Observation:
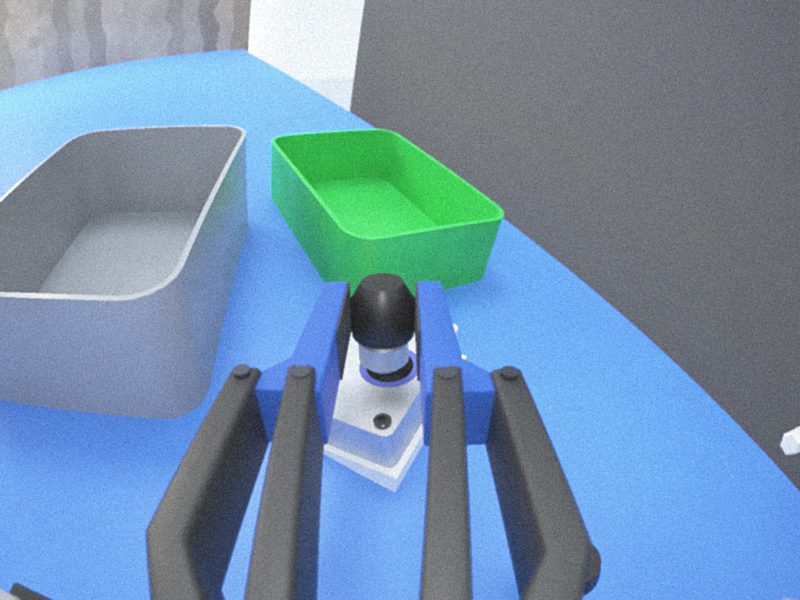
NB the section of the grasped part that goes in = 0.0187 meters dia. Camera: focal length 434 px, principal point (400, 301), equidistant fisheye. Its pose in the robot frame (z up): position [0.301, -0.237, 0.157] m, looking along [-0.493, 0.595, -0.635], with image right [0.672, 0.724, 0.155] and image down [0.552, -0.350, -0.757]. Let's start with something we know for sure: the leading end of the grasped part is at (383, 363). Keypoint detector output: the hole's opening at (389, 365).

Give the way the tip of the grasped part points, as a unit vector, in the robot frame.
[0.26, -0.03, -0.97]

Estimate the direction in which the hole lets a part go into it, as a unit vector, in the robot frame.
[0.22, 0.08, -0.97]

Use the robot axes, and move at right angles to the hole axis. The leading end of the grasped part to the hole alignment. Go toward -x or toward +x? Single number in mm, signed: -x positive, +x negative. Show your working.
Move to the right ≈ 2.1 mm, along [0.59, 0.78, 0.20]
Move away from the viewer ≈ 7.2 mm, along [-0.78, 0.62, -0.13]
x: 2.1 × 0.59 + 7.2 × -0.78 = -4.4 mm
=> +4.4

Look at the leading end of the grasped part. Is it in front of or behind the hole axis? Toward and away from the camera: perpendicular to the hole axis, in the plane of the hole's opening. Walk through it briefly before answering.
Tip at (383, 363), hole at (389, 365)
Gap along the axis ≈ 8.1 mm
Pushed straight in, it lands at (385, 378)
Its miss has a component of 12.3 px toward the viewer
Scale that way ≈ 1.7 px/mm
Offset = 12.3 / 1.7 = 7.2 mm
=> in front

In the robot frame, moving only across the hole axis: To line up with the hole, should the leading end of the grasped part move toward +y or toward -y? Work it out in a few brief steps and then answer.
Move to the right ≈ 2.1 mm, along [0.59, 0.78, 0.20]
Move away from the viewer ≈ 7.2 mm, along [-0.78, 0.62, -0.13]
y: 2.1 × 0.78 + 7.2 × 0.62 = 6.1 mm
=> +y

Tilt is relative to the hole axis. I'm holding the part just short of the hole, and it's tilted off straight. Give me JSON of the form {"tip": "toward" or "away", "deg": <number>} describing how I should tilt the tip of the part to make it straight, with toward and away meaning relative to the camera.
{"tip": "away", "deg": 6}

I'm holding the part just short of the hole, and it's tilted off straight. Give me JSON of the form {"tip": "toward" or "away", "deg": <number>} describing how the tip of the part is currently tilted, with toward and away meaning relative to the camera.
{"tip": "toward", "deg": 6}
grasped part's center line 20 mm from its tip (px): (382, 317)
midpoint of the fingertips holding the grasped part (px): (382, 304)
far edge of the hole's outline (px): (387, 350)
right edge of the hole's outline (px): (413, 363)
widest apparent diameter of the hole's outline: 47 px
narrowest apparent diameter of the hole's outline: 32 px
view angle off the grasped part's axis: 54 deg
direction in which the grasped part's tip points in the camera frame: [0.00, 0.88, 0.47]
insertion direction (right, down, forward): [0.06, 0.83, 0.56]
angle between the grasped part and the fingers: 90 deg
